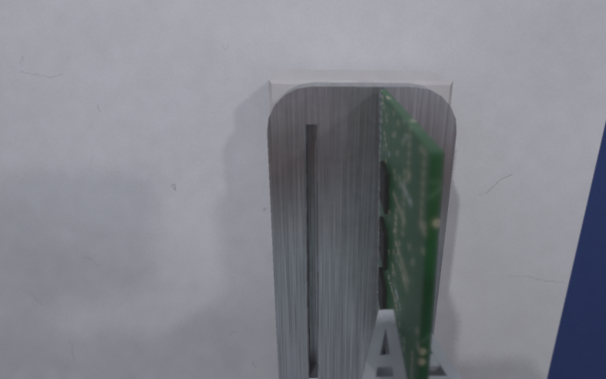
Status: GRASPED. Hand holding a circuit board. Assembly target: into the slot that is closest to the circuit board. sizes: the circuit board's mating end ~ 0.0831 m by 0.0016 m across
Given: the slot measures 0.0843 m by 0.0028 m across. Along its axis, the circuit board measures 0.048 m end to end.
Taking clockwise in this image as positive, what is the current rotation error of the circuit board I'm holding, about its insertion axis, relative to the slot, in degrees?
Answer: -2°
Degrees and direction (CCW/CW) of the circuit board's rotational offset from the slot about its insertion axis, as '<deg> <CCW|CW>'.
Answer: 2 CCW
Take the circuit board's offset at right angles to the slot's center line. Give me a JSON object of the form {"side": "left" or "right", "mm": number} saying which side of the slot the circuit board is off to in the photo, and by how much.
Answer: {"side": "right", "mm": 19.6}
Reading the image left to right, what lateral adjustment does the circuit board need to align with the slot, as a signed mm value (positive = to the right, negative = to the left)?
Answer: -19.6 mm
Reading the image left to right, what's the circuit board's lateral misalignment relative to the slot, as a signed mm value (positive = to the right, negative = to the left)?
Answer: +19.6 mm
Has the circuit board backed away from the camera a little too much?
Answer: No
